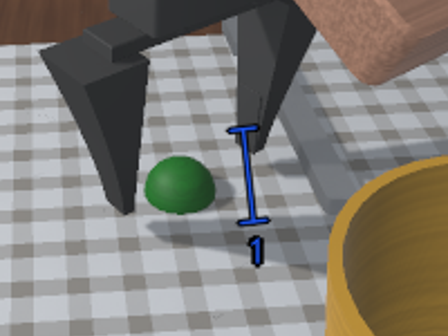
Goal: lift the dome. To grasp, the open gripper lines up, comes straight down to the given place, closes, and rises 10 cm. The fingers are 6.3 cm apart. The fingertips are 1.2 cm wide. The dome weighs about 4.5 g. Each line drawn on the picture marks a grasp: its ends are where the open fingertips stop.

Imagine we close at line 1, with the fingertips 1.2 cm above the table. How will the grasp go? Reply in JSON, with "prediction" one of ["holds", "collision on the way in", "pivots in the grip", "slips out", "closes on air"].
{"prediction": "closes on air"}
